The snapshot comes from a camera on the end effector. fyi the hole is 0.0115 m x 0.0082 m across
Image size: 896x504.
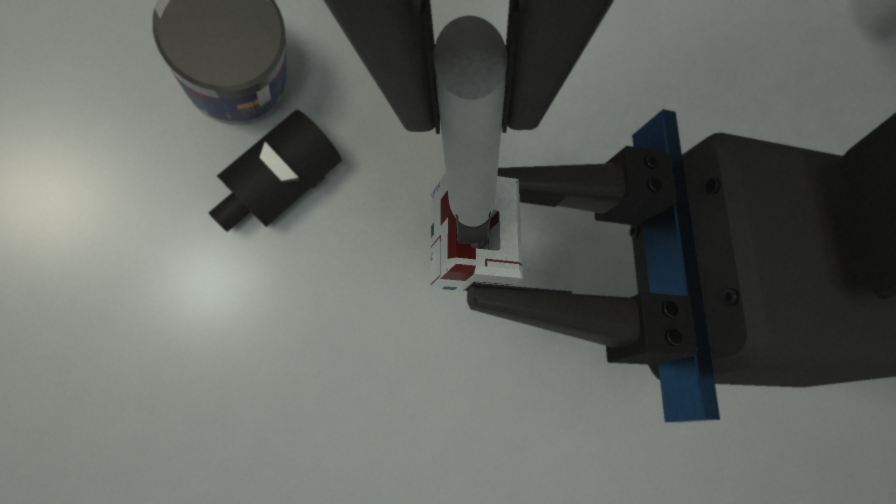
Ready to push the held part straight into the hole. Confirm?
No. Tilt the held part's back end 19.3 deg right, pivoting on its tip. Roll it 3.6 deg clockwise, as seen from its back end. Move the held part 5 mm right. Then guide it straight in.
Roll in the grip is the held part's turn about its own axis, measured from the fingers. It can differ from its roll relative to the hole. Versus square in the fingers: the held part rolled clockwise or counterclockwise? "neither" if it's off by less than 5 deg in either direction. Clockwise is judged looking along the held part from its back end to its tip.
neither
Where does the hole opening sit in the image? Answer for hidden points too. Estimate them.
x=485, y=228
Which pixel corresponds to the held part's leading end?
x=472, y=223
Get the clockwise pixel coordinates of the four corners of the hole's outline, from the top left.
x=470, y=206, x=499, y=210, x=500, y=251, x=470, y=247
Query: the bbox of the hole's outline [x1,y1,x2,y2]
[470, 206, 500, 251]
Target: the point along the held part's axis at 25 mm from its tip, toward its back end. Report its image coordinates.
x=471, y=182
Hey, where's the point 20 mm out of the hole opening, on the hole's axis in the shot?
x=515, y=199
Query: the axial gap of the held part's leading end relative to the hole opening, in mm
3 mm
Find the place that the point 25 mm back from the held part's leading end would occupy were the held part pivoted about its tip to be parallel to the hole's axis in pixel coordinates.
x=509, y=182
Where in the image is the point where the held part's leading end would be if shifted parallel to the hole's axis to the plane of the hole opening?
x=468, y=227
